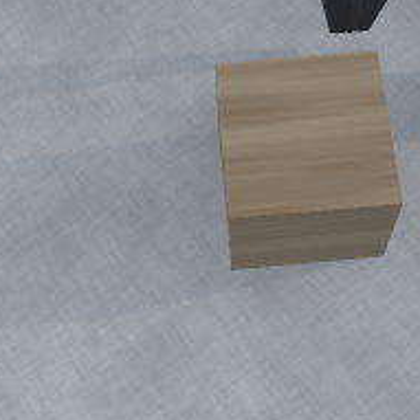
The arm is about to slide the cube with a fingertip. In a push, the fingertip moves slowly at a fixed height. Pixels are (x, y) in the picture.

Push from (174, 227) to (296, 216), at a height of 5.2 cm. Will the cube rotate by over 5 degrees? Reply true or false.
true
